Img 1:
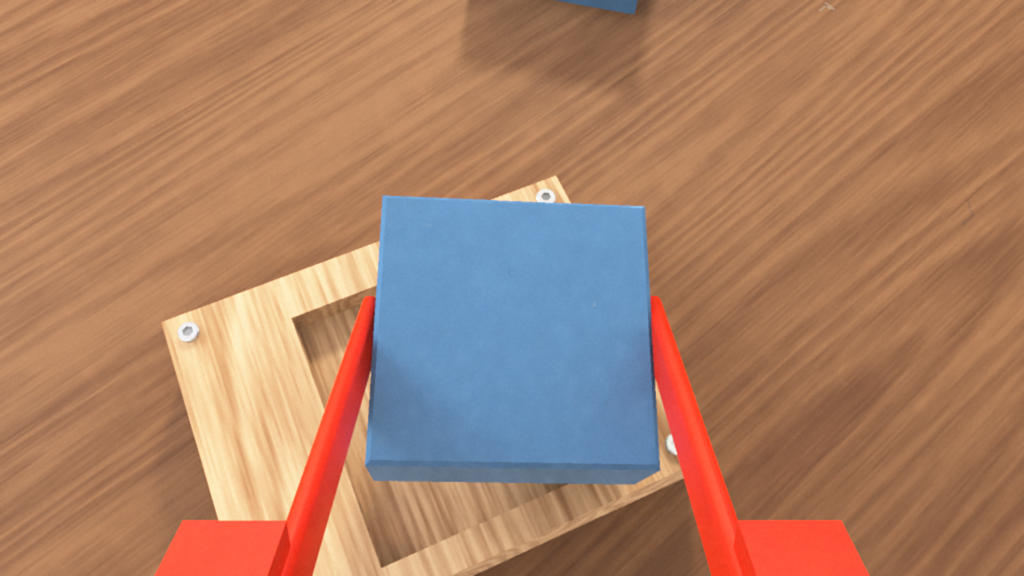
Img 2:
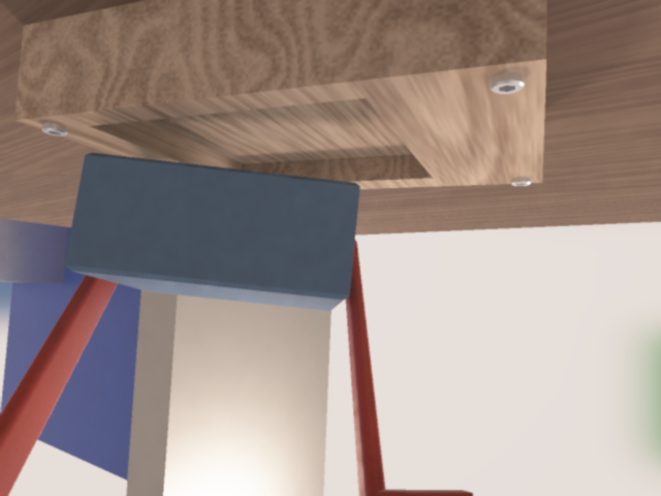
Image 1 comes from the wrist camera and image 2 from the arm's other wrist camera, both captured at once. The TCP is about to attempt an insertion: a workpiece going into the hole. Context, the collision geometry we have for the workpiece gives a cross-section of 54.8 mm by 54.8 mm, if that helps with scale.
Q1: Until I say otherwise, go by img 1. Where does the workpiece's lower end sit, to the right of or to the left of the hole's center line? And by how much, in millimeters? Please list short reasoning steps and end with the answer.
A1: Leading end at (506, 357), hole at (461, 382)
Gap along the axis ≈ 11.4 mm
Pushed straight in, it lands at (505, 374)
Its miss has a component of 44.5 px to the right
Scale that way ≈ 4.27 px/mm
Offset = 44.5 / 4.27 = 10.4 mm
Final answer: Right, 10.4 mm
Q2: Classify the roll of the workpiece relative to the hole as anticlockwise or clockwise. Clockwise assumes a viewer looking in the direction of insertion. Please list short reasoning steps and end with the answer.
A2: Across its leading end, its midline runs from (386, 354) to (623, 360)
Matched to the hole, that would run from (393, 402) to (611, 315)
So it's rolled about 24° clockwise
Final answer: Clockwise
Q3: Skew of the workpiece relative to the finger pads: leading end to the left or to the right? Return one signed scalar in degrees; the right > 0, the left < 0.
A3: -5
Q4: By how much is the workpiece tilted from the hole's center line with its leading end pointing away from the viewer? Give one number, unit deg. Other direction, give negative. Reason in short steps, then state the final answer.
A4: If it were straight, the workpiece would be seen about 20° from end-on
It's seen about 16° from end-on
Its tail end leans 20 - 16 = 4° toward the viewer, so its leading end points away from the viewer
Final answer: 4
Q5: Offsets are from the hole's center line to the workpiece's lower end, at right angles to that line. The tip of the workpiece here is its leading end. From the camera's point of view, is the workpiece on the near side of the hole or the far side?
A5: The far side.
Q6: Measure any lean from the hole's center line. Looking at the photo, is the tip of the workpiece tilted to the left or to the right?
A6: To the left.
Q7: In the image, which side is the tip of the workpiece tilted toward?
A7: Left
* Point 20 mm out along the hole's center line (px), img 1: (457, 353)
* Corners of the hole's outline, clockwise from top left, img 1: (291, 318), (527, 227), (641, 450), (381, 568)
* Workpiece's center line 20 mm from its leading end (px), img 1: (513, 331)
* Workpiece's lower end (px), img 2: (240, 200)
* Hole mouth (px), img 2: (283, 155)
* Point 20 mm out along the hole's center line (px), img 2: (279, 235)
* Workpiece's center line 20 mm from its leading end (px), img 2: (229, 279)
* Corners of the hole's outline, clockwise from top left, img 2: (88, 126), (366, 98), (433, 178), (240, 186)
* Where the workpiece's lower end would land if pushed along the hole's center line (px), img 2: (243, 155)
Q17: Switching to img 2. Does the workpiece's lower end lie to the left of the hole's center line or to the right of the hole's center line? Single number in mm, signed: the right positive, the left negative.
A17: -10.1
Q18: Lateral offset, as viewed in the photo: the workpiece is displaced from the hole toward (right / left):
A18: Left
